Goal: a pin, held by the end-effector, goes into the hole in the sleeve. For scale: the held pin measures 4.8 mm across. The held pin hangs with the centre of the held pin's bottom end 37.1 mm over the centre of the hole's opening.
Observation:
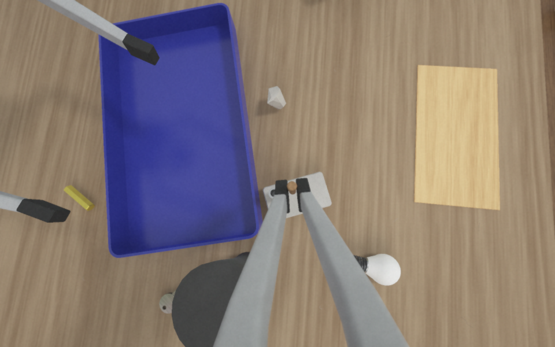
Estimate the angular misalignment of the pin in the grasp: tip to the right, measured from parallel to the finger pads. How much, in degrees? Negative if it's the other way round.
0

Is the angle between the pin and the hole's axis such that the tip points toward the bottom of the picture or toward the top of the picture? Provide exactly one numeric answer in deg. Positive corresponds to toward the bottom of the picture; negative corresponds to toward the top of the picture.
0

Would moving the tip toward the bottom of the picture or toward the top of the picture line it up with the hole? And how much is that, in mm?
Up, 0.8 mm

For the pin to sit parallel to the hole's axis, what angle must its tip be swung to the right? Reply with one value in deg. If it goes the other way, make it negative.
0

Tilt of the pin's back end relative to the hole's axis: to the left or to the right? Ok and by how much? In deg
0°

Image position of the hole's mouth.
(274, 193)

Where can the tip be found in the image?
(292, 190)

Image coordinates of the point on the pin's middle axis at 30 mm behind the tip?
(292, 187)

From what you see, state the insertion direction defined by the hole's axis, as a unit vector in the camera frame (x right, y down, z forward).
[0.07, 0.14, 0.99]

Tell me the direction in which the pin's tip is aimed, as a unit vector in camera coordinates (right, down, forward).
[0.07, 0.14, 0.99]

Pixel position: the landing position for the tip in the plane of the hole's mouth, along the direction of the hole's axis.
(292, 193)
